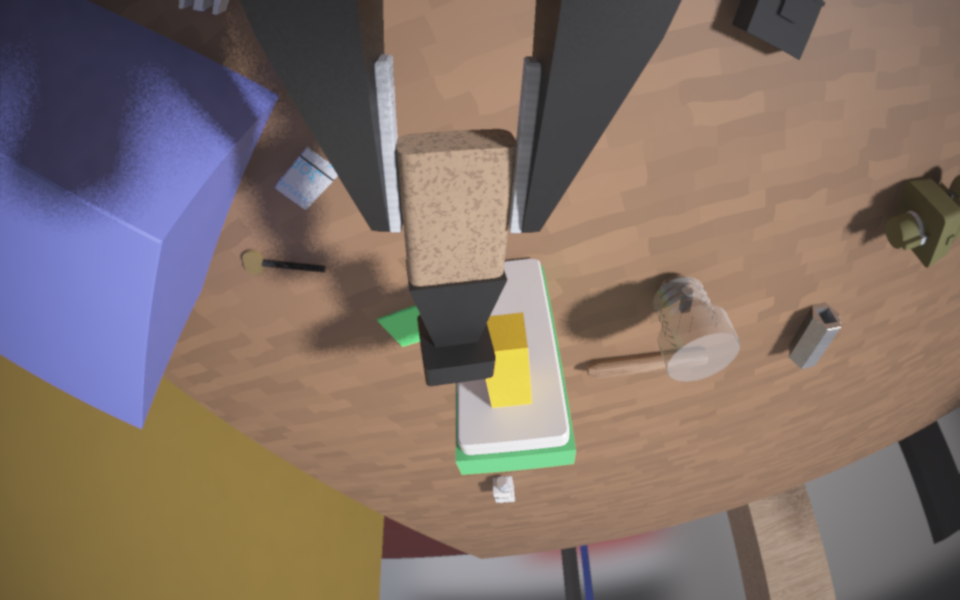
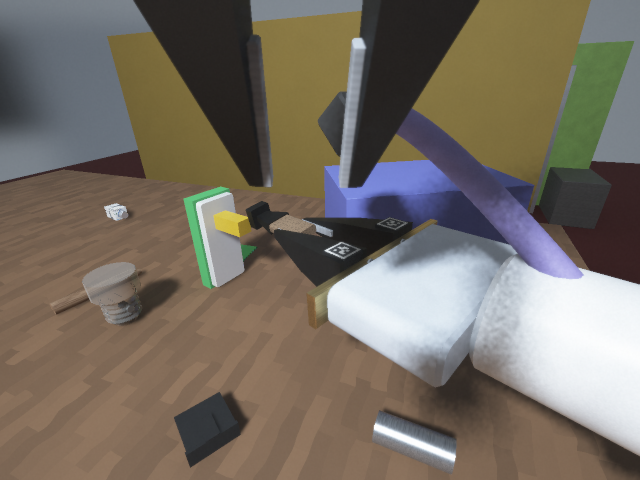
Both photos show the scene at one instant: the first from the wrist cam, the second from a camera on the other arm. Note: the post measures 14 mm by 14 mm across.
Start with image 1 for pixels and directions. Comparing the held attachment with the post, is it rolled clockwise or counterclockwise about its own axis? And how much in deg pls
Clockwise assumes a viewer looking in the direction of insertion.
9° counterclockwise
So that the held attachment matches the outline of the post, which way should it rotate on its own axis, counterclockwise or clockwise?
clockwise
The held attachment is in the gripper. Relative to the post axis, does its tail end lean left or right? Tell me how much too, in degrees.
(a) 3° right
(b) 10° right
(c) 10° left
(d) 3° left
b
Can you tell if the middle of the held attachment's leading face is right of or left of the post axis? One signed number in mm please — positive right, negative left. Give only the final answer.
-15
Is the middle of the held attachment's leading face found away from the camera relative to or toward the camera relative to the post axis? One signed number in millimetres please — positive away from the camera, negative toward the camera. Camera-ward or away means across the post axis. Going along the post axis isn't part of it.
-6
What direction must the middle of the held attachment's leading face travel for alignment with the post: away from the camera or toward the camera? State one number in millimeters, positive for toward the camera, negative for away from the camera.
-6
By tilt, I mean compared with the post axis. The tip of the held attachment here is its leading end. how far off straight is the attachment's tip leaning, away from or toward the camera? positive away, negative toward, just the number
+3°
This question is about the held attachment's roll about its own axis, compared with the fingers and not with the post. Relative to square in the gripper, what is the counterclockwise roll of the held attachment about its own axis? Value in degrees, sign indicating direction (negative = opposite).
9
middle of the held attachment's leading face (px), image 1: (455, 355)
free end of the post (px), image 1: (502, 331)
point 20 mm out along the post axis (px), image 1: (495, 284)
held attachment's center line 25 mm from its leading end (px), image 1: (455, 295)
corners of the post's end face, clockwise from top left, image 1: (478, 317), (523, 311), (528, 347), (480, 353)
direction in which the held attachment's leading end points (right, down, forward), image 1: [-0.04, 0.67, 0.75]
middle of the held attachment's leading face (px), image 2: (256, 214)
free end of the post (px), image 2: (244, 227)
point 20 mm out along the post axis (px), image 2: (260, 232)
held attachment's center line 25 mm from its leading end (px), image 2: (273, 220)
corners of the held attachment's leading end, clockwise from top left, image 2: (245, 209), (262, 200), (267, 218), (251, 227)
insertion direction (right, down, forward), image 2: [-0.82, -0.24, 0.52]
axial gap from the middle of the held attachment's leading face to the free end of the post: 2 mm
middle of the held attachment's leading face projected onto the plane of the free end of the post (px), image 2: (255, 213)
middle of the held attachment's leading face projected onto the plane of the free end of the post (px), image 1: (456, 359)
